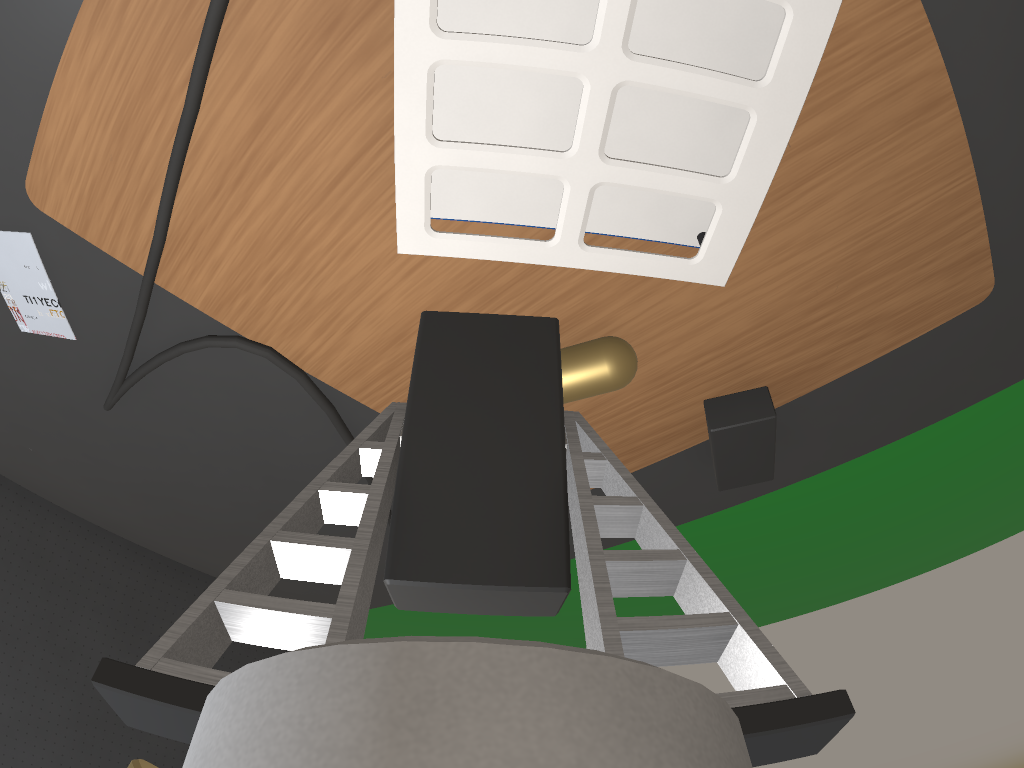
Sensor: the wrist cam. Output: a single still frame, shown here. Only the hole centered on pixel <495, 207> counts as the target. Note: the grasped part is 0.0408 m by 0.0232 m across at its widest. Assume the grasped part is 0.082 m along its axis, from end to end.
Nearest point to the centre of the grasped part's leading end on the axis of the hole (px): (489, 289)
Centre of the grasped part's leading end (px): (488, 338)
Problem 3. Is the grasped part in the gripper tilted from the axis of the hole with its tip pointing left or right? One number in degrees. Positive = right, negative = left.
0
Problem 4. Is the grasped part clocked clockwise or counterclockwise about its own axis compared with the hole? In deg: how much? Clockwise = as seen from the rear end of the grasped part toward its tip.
2 degrees counterclockwise
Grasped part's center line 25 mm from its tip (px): (485, 404)
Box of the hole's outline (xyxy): [429, 169, 565, 244]
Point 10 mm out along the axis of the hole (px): (493, 224)
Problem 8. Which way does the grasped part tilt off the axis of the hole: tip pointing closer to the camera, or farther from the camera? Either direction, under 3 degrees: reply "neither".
neither
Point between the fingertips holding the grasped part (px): (484, 418)
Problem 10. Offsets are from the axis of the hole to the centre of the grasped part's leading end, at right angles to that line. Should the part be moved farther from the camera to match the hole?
No
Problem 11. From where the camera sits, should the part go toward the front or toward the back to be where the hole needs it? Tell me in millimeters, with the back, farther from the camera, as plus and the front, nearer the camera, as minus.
-20.1 mm
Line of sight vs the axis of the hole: 34 degrees
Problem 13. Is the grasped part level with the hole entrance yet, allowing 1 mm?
No
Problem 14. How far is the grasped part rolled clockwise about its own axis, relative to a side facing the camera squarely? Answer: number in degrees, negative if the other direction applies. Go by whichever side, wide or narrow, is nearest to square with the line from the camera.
0
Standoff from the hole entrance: 0.0417 m
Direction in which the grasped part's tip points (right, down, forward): [0.01, -0.79, 0.61]
